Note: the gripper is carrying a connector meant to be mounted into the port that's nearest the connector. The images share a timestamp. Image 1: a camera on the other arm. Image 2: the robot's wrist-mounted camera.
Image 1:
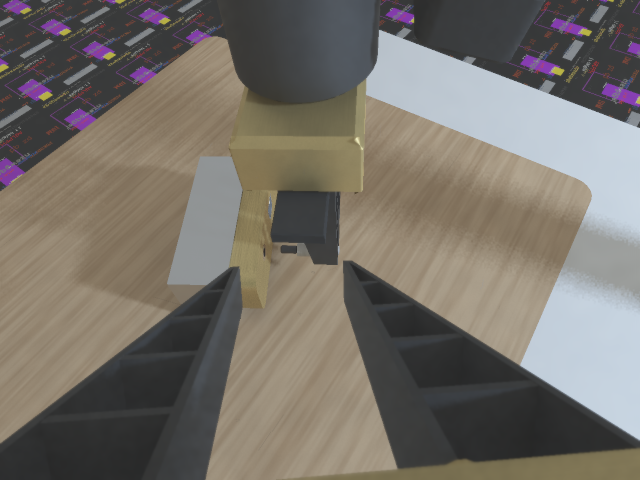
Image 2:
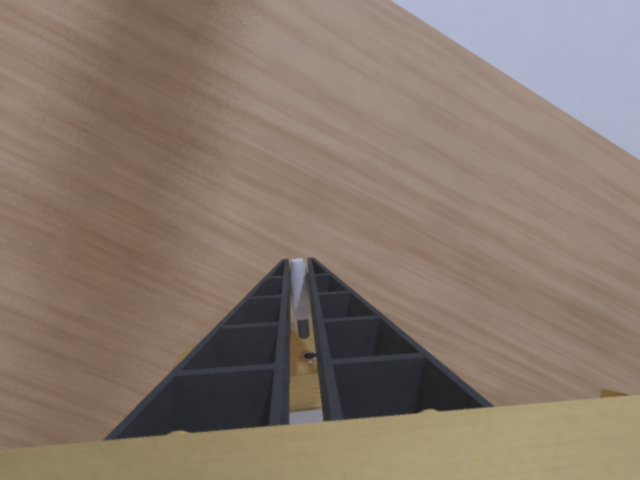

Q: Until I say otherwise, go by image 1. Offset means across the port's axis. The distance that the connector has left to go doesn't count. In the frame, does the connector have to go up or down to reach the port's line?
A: It has to go down in the frame.
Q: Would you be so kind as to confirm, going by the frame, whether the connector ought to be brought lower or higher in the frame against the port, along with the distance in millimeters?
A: Lower, 2.3 mm
